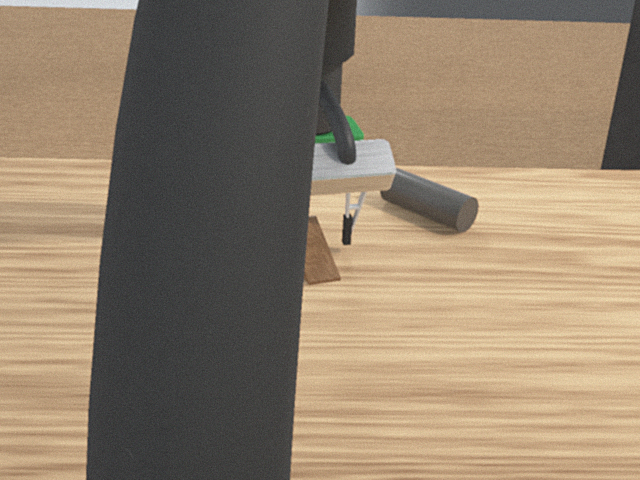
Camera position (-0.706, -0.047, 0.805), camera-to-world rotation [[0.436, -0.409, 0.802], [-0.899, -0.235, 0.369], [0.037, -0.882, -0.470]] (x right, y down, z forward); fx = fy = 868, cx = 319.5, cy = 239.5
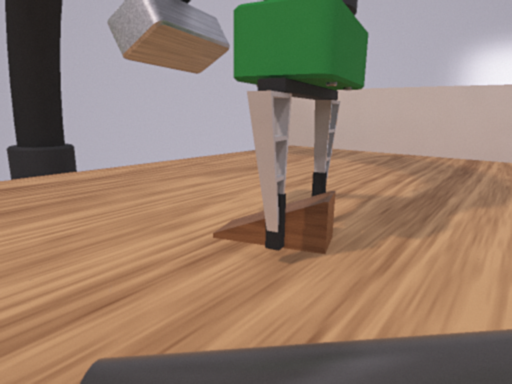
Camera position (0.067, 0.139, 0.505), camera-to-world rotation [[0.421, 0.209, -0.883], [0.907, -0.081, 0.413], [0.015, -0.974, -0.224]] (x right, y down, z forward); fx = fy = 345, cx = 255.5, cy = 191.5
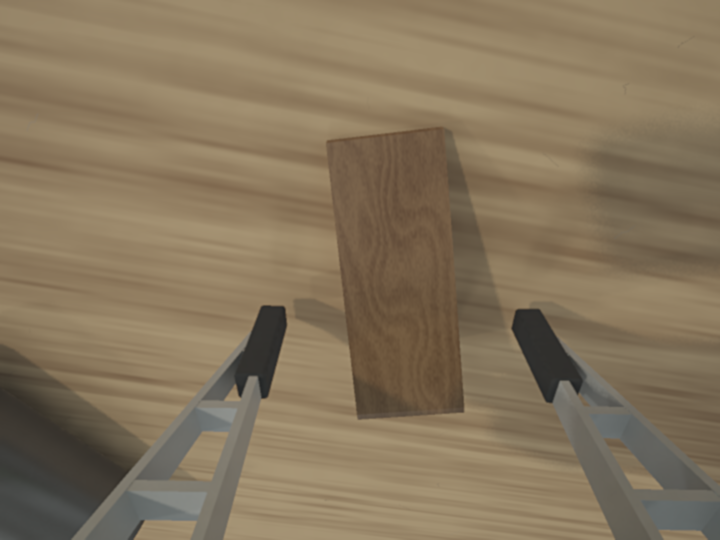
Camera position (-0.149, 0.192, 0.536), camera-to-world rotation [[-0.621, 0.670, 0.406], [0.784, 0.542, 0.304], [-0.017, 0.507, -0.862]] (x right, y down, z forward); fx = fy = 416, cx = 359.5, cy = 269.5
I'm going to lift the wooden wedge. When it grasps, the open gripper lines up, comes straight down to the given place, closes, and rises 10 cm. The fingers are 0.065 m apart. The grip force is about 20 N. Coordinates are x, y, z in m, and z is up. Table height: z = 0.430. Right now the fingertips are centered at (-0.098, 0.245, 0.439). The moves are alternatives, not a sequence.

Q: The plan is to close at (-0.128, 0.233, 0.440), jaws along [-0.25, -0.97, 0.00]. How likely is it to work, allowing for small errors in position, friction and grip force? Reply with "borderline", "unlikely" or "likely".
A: unlikely

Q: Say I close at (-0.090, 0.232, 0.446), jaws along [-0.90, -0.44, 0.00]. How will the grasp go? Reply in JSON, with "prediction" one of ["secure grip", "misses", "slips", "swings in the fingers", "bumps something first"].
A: {"prediction": "slips"}

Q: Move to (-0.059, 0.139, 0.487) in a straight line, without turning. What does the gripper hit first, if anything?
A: The wooden wedge

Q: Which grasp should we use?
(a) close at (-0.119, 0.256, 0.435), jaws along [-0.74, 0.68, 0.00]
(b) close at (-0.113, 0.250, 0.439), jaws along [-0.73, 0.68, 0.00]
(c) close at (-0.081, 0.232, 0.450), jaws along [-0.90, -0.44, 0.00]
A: (b)

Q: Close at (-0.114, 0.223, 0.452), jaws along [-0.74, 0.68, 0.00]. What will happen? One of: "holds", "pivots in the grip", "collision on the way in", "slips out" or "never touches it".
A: never touches it

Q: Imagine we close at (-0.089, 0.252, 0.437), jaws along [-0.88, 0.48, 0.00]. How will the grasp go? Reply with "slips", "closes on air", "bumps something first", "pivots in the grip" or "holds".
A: holds

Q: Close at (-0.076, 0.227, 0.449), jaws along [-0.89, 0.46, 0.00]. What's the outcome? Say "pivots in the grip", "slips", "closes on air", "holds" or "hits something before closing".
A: hits something before closing

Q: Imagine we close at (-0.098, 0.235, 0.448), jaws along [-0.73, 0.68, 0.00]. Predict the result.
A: It's held firmly, and lifts cleanly.

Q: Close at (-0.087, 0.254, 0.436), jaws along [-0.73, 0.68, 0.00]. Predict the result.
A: It's held firmly, and lifts cleanly.

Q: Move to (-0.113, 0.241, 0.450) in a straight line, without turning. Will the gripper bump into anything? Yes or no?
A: No

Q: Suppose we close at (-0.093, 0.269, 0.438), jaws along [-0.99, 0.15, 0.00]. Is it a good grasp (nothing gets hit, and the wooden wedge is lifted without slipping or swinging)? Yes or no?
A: No

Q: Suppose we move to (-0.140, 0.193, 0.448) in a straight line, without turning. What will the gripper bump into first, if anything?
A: Nothing
